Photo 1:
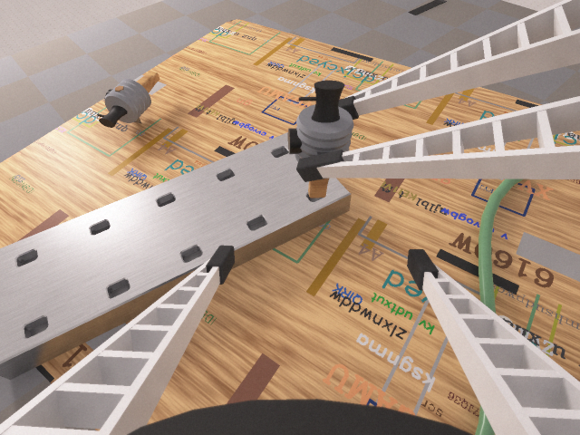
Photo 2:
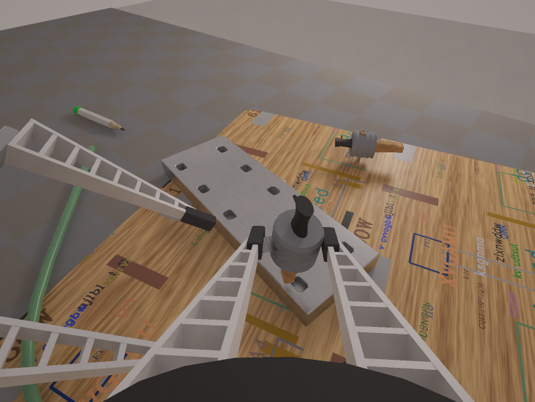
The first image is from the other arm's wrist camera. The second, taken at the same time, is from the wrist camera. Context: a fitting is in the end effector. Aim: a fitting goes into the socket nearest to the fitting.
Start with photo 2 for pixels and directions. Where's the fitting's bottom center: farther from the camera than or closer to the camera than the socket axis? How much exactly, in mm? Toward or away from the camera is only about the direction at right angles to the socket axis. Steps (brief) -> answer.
Photo 2: bottom at (287, 276), socket at (299, 283)
Photo 1: bottom at (316, 193), socket at (316, 194)
Let g be the gap along the axis, d the offset away from photo 2's camera, and s the offset to the right in photo 2
s ≈ -7.5 mm
In photo 2 it looks 2.9 mm out along the axis: 0.53 g + 0.85 d + 0.03 s = 2.9
In photo 1 it looks 0.4 mm across the axis (right is positive): -0.97 d + 0.26 s = 0.4
Solving: g = 9.8 mm, d = -2.4 mm
=> 2.4 mm closer
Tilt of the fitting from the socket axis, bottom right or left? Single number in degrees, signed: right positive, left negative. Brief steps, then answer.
Bottom at (287, 276)
50 mm back along its center line: (300, 223)
If it were straight, that would be at (291, 218)
The difference has a component of 8.8 px right
At about 2.1 px/mm, that's 8.8 / 2.1 = 4.2 mm
Its top leans asin(4.2 / 50) = 5° that way, so its bottom points left
=> -5
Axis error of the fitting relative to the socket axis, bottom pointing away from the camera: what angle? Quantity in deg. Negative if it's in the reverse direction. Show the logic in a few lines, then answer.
If it were straight, the fitting would be seen about 33° from end-on
It's seen about 30° from end-on
Its top leans 33 - 30 = 3° closer to the camera, so its bottom points farther from the camera
=> 3
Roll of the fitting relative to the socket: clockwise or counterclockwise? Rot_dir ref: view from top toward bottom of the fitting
Clockwise
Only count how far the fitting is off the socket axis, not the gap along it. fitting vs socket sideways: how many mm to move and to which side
7.5 mm, right
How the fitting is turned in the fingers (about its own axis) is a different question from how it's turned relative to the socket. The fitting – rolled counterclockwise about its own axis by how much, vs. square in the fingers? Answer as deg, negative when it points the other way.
18
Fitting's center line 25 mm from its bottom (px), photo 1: (321, 157)
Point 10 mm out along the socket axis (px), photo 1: (316, 182)
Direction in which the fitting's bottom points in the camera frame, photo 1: [-0.03, 0.66, 0.75]
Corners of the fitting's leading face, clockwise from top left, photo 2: (280, 271), (290, 269), (294, 282), (284, 284)
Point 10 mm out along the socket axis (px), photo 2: (300, 274)
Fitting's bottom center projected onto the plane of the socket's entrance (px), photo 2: (286, 285)
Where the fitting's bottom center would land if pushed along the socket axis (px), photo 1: (316, 205)
